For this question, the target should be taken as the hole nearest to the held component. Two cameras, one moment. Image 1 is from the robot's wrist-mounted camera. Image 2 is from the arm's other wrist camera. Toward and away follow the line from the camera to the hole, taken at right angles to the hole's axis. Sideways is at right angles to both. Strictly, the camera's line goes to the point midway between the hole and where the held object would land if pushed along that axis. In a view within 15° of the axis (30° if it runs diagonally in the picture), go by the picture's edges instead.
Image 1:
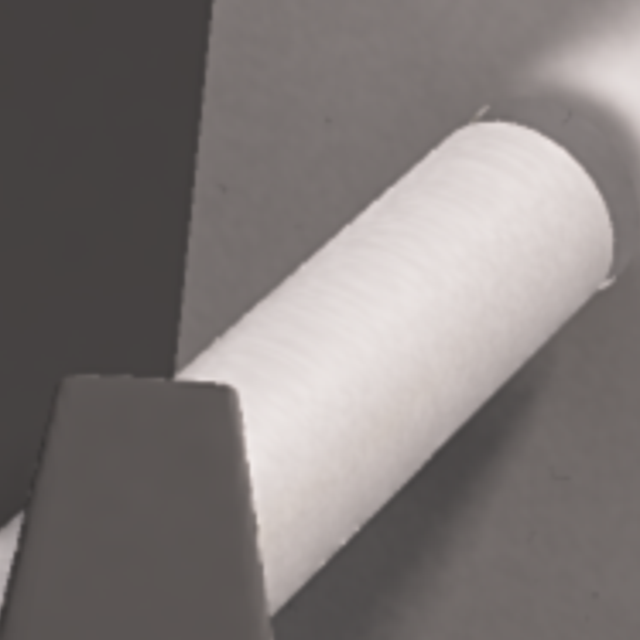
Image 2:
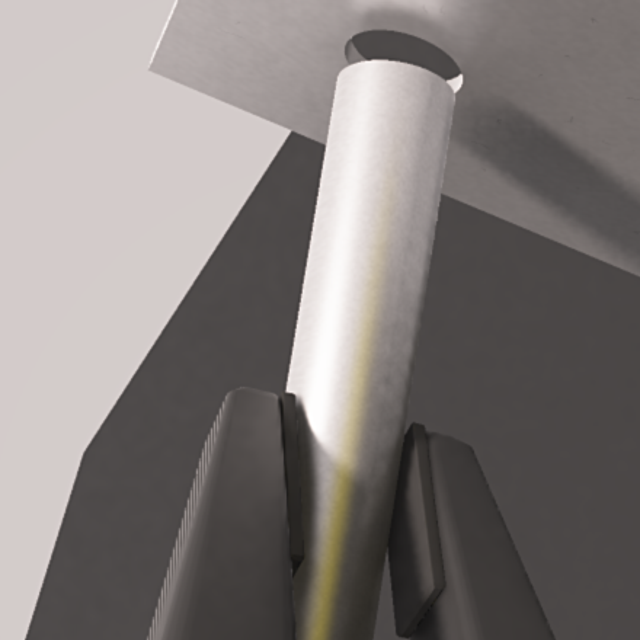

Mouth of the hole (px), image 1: [543, 198]
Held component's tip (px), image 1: [520, 215]
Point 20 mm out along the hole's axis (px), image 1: [322, 367]
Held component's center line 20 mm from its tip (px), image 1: [286, 434]
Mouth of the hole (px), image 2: [403, 66]
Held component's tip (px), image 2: [396, 90]
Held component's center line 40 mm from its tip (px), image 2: [322, 554]
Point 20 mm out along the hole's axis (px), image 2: [340, 281]
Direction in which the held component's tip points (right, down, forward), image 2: [0.15, -0.98, 0.15]
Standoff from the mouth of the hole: 2.3 mm
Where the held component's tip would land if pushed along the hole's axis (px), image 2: [403, 66]
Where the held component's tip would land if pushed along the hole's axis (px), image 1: [543, 198]
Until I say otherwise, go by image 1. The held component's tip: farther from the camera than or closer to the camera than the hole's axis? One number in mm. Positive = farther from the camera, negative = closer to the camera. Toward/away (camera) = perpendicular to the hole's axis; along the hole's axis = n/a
0.0
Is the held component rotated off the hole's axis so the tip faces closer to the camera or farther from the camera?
Closer
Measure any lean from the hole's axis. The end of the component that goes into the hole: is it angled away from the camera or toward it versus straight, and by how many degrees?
Toward the camera, 6°
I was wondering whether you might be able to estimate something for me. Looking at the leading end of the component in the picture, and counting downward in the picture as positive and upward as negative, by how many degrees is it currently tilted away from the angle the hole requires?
-4°
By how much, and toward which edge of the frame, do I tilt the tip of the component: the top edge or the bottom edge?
4° toward the bottom edge
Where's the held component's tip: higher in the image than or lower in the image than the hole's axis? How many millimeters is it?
0.0 mm
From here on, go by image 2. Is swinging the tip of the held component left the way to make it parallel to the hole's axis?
No
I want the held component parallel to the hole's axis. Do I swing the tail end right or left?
Left
